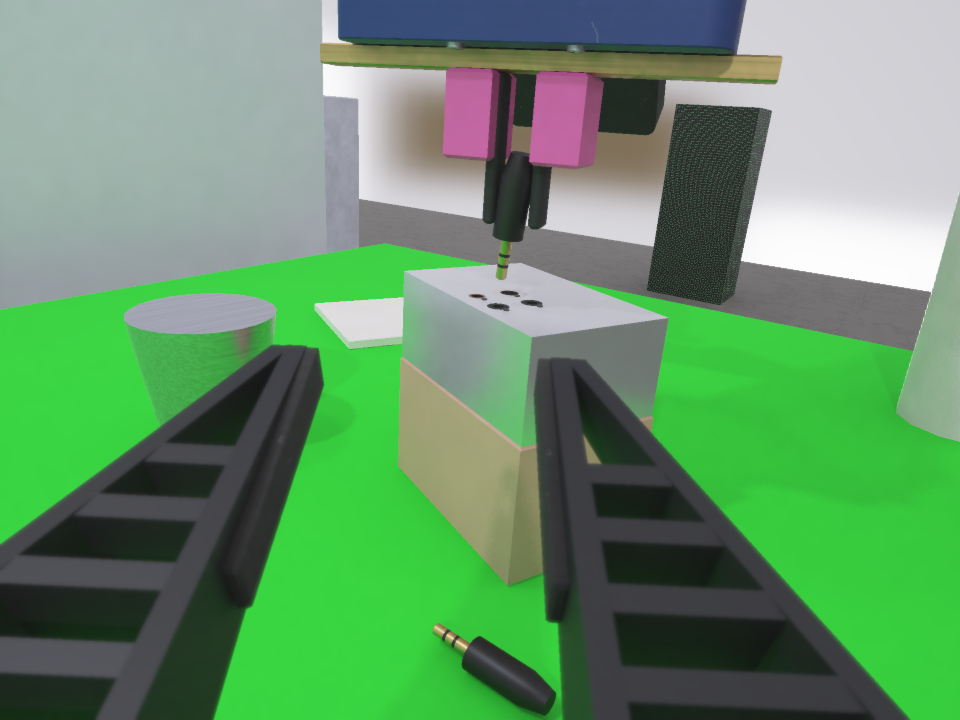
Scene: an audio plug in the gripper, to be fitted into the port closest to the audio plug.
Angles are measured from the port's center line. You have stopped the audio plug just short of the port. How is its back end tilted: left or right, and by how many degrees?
Right, 5°
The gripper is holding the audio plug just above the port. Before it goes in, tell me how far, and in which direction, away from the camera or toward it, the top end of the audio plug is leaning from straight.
8 degrees, toward the camera
